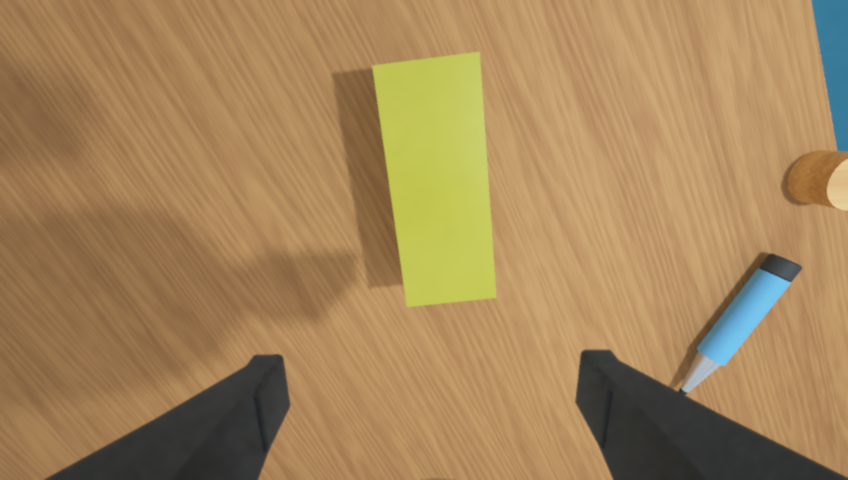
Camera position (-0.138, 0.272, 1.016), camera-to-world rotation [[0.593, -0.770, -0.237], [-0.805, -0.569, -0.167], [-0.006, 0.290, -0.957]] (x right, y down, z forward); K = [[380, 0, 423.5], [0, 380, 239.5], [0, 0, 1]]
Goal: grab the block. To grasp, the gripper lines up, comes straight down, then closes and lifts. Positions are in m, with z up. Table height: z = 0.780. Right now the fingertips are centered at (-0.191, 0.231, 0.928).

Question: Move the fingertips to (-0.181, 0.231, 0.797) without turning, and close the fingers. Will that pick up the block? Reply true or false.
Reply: true

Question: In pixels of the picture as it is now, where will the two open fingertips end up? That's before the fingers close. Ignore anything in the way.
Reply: (372, 228) and (504, 226)

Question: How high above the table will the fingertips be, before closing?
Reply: 0.017 m

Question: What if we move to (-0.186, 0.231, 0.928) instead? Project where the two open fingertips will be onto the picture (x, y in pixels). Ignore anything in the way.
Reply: (297, 368) and (590, 364)

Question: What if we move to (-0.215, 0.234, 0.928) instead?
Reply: (236, 434) and (511, 431)
